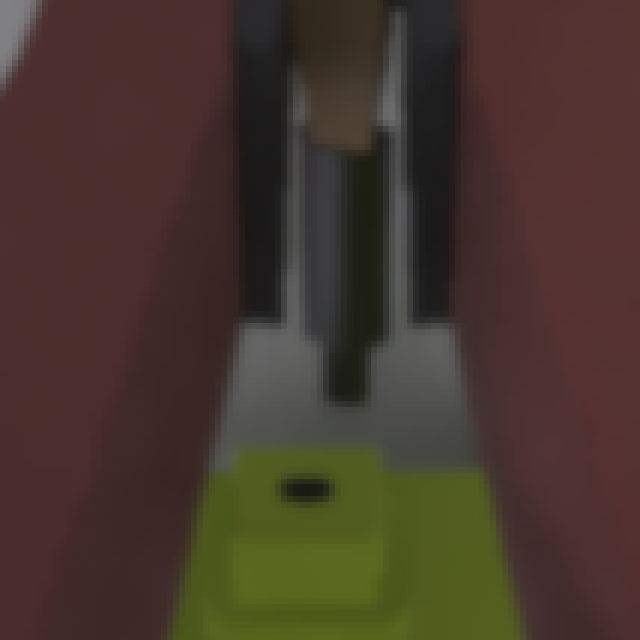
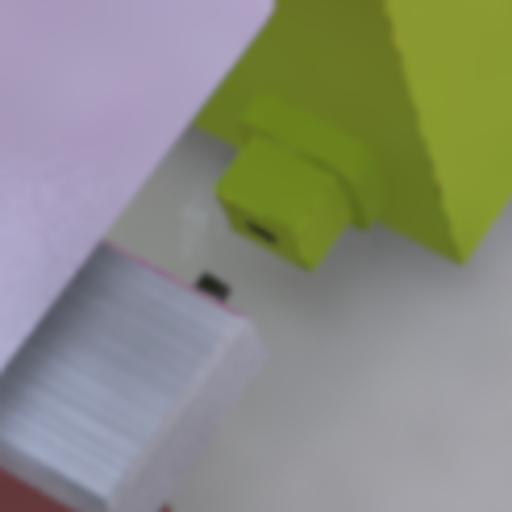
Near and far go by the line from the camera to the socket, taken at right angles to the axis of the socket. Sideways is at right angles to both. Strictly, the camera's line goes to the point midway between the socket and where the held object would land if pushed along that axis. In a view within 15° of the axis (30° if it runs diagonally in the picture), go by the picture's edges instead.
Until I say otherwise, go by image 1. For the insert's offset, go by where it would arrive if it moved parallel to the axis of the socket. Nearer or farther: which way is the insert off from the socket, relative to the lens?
Farther
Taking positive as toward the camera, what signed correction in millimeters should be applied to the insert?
+3.9 mm
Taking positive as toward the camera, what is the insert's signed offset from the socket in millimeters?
-3.9 mm
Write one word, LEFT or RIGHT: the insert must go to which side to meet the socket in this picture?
LEFT
